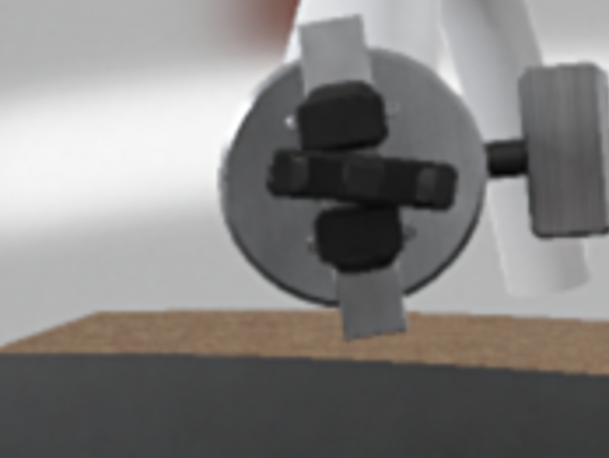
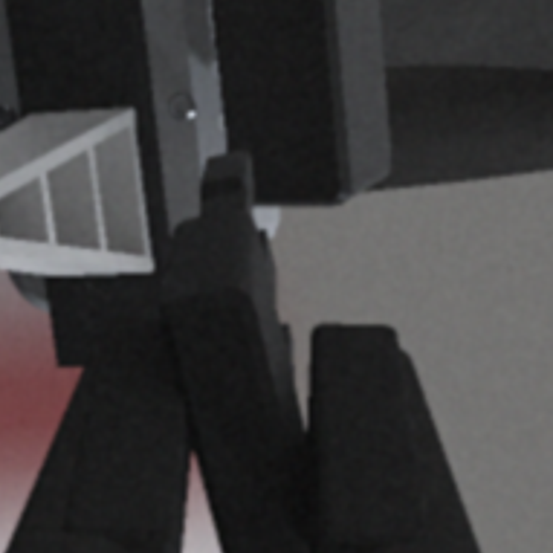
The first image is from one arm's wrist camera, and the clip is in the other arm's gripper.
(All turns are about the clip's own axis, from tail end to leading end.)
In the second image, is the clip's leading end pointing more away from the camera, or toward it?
away
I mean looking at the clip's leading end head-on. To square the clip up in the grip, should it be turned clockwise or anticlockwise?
anticlockwise
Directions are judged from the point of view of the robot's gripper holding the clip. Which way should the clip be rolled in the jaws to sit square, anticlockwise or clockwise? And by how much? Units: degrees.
14 degrees clockwise
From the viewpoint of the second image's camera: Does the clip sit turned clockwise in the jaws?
no
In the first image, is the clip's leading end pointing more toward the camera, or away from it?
toward
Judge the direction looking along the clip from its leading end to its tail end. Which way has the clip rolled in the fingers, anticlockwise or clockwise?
clockwise
